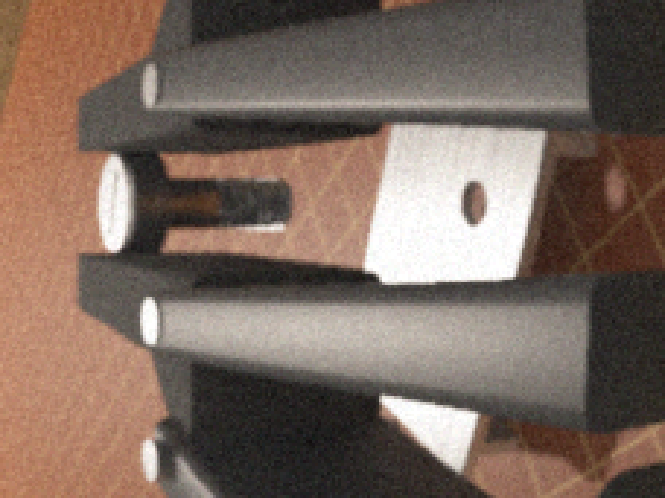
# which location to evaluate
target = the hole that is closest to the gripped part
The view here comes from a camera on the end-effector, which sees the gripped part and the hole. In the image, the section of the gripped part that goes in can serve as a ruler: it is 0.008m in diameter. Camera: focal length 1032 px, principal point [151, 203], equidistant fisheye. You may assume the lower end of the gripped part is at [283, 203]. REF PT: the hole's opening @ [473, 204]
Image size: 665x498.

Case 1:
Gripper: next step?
It's lined up and straight, so slide it straight in.
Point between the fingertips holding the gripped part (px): [151, 203]
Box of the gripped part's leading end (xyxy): [272, 178, 294, 228]
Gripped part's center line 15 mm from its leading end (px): [191, 203]
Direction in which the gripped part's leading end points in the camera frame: [0.95, 0.00, 0.32]
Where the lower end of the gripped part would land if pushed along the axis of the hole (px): [474, 204]
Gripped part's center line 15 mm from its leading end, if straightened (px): [191, 202]
